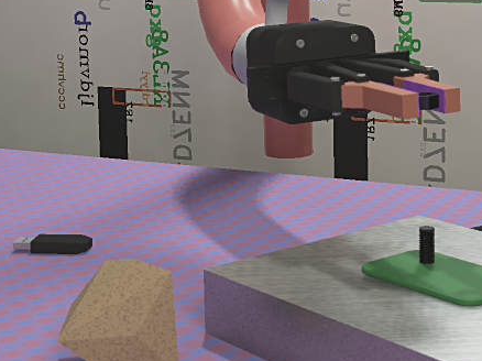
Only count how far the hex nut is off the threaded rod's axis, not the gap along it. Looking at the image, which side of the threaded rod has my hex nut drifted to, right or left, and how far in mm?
Left, 1.0 mm
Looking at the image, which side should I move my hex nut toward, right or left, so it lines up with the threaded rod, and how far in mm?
Right, 1.0 mm
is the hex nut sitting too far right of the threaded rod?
no
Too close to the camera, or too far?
Too far.
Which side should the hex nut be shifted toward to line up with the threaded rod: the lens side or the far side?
the lens side
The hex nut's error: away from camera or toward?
Away from the camera.
